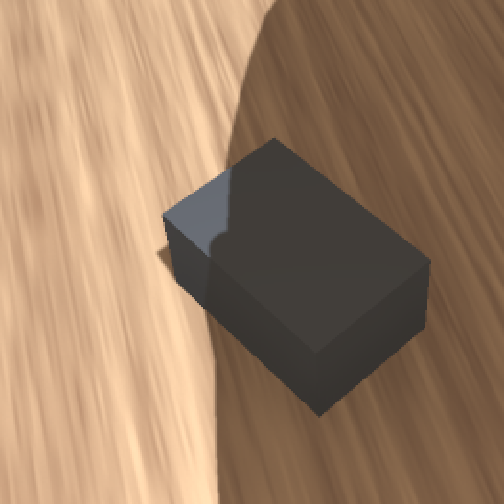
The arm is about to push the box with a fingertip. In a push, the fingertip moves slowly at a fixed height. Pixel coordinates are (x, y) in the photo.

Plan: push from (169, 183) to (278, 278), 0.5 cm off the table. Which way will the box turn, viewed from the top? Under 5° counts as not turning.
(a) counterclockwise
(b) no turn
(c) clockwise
b
